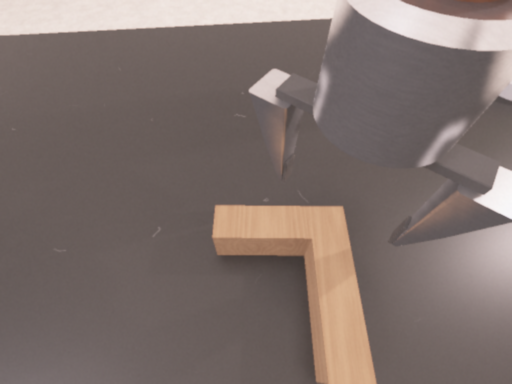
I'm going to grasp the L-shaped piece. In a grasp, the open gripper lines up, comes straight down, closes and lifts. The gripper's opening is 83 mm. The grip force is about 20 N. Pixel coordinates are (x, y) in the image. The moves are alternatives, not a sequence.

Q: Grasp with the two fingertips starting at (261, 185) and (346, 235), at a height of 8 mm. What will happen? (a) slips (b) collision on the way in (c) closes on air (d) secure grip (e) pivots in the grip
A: a

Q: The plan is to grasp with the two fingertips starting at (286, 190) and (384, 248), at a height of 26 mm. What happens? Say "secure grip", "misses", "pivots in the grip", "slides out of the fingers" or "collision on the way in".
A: slides out of the fingers

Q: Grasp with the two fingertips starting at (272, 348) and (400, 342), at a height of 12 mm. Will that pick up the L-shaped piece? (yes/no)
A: yes

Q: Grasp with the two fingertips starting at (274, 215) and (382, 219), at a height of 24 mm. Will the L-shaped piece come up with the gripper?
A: No

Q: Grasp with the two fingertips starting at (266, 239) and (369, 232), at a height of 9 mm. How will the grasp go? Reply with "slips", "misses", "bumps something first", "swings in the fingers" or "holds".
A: bumps something first

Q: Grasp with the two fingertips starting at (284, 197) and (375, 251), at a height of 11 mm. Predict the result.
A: It slips out as the fingers close.

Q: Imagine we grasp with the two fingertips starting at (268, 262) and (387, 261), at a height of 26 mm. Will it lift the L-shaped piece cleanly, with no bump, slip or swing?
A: Yes.

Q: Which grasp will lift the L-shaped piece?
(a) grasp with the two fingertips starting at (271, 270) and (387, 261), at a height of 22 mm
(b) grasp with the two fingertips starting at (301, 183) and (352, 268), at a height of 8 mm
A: (a)

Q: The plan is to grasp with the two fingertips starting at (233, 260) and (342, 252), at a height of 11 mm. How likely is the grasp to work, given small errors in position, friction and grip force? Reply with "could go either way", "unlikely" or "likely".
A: could go either way
